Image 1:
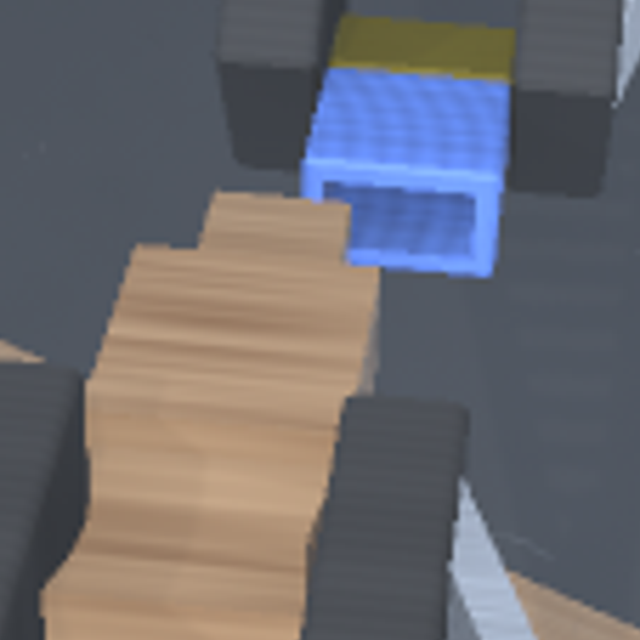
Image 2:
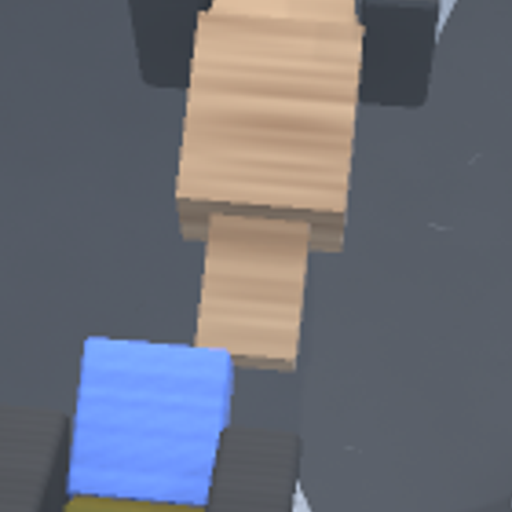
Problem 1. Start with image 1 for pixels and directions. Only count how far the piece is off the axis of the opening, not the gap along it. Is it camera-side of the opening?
No.

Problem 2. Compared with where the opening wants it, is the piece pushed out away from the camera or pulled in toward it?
Pushed out

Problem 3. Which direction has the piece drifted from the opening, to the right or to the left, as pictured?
It has drifted to the left.

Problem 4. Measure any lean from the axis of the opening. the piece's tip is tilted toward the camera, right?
yes

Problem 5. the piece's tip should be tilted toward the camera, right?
no
